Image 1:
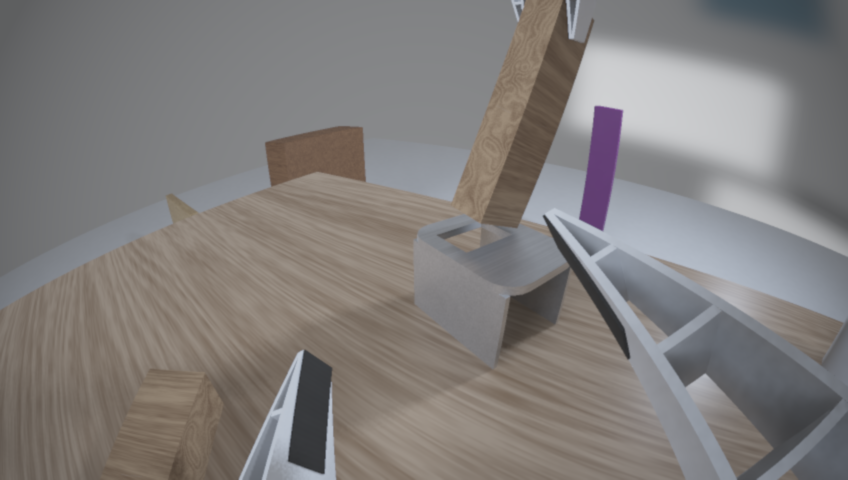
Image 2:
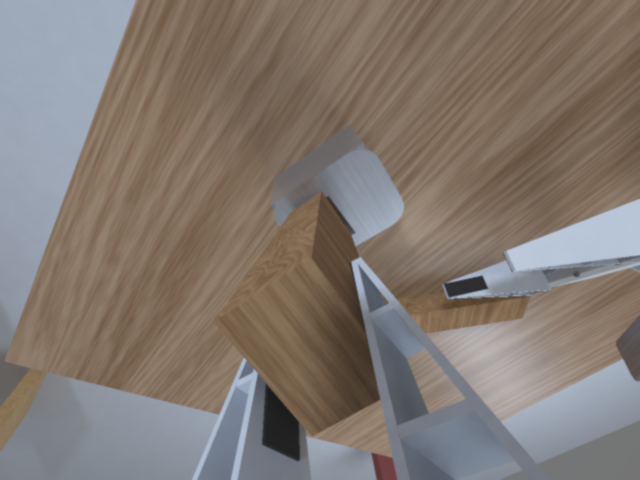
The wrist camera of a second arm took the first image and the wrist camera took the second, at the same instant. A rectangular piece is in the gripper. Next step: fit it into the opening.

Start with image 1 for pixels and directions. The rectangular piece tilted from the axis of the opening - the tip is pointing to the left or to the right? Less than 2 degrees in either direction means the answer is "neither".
Left
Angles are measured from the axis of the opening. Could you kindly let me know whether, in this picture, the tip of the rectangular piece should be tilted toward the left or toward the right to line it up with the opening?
The tip should be tilted toward the right.
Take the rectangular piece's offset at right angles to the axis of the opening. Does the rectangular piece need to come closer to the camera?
Yes.
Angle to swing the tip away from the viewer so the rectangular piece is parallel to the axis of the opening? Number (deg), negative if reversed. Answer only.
11
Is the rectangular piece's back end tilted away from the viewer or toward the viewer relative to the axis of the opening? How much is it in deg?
11 degrees away
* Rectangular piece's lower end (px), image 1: [485, 217]
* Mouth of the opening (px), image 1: [474, 234]
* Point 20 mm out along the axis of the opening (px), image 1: [476, 203]
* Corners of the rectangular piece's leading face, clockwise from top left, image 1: [450, 205], [489, 211], [517, 228], [480, 223]
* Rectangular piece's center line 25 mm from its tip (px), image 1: [500, 178]
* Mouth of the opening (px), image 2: [327, 224]
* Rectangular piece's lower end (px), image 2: [321, 223]
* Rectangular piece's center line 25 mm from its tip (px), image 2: [320, 232]
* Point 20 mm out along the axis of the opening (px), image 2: [330, 240]
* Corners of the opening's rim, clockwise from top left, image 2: [296, 216], [328, 195], [355, 232], [326, 250]
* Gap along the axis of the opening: 9.1 mm
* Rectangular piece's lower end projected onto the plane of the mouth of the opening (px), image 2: [320, 217]
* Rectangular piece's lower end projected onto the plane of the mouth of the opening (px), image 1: [484, 230]
